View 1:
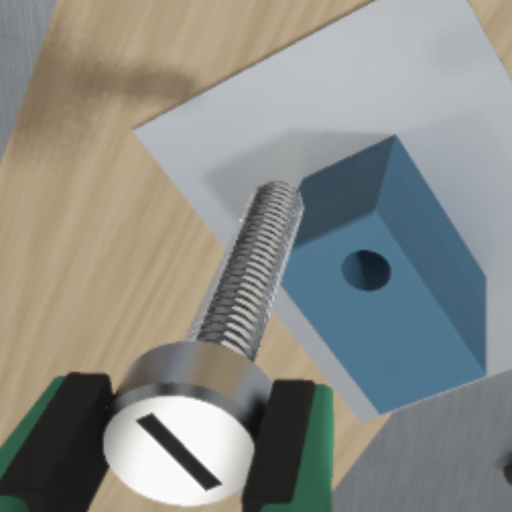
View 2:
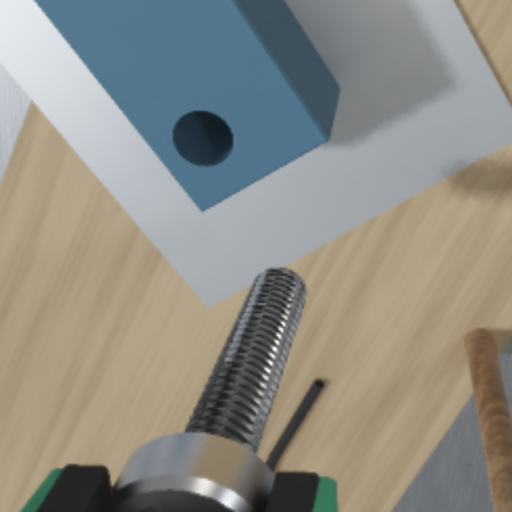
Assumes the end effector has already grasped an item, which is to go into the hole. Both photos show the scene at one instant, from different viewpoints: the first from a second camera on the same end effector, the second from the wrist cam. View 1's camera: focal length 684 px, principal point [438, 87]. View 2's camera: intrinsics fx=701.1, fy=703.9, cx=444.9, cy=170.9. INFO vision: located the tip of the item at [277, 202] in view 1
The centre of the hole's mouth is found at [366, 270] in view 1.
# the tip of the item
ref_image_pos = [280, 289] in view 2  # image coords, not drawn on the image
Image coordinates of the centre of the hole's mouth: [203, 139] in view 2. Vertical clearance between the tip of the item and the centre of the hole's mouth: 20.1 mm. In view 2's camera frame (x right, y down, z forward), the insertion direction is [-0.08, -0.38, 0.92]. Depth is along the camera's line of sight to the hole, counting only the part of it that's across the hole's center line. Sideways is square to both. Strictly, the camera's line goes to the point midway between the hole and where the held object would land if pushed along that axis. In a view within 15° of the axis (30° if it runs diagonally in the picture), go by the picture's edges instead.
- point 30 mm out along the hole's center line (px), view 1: [349, 334]
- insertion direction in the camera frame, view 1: [0.07, -0.39, 0.92]
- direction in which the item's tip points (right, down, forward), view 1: [-0.01, -0.39, 0.92]
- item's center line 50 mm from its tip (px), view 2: [232, 413]
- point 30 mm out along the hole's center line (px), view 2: [174, 180]
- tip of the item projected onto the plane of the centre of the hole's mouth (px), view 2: [289, 255]
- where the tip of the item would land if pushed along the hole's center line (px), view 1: [295, 168]
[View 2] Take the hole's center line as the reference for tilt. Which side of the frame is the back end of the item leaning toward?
Left
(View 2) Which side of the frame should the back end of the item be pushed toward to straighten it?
Right
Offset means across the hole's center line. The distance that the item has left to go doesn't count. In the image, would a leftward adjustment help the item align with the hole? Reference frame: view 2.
Yes
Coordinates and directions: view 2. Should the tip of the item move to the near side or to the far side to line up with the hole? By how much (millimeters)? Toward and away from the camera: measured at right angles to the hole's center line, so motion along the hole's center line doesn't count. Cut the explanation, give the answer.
near side, 25.4 mm
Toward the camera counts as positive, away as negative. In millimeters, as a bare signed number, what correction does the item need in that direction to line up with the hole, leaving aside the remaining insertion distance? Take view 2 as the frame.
25.4
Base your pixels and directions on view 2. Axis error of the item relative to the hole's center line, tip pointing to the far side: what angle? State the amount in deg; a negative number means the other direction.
-2
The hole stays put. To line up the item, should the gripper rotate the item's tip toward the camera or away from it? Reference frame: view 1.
Rotate the tip 2° toward the camera.
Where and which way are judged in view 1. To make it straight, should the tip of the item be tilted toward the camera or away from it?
The tip should be tilted 2° toward the camera.
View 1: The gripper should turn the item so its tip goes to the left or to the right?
So the tip goes to the right.
